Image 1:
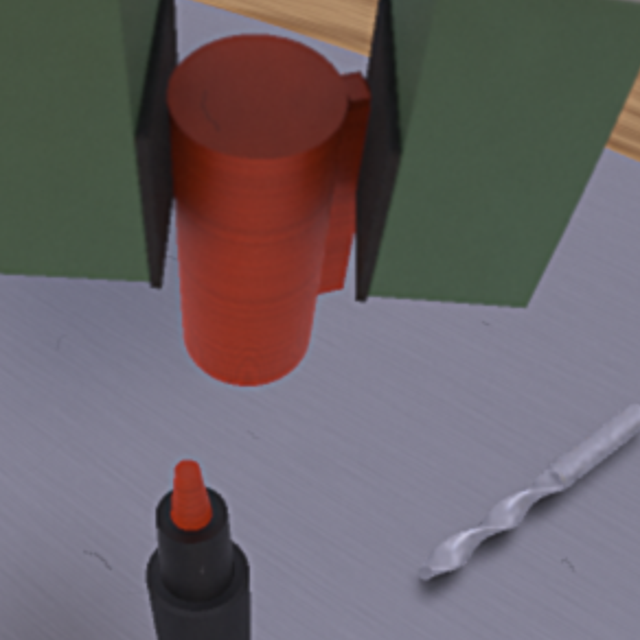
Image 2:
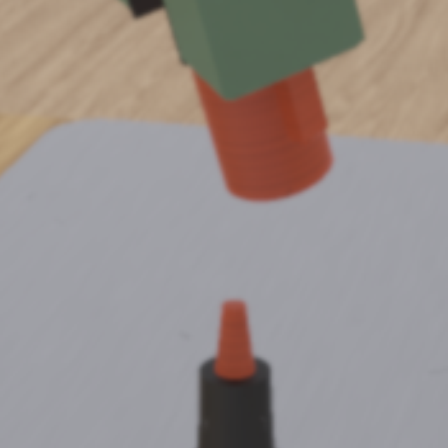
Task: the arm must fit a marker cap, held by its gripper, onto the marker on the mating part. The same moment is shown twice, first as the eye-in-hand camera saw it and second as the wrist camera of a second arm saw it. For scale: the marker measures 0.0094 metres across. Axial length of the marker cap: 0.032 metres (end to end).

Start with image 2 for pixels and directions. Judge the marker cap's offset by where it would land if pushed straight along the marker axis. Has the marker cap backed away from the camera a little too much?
No
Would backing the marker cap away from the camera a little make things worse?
No
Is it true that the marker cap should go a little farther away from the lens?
Yes
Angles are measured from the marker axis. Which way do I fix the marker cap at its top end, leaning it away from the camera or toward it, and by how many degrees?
Away from the camera, 9°
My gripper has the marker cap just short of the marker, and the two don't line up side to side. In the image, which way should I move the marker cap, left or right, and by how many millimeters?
Left, 5.3 mm
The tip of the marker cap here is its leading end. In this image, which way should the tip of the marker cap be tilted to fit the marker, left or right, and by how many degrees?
Left, 14 degrees
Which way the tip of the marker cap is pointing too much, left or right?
It points too much to the right.
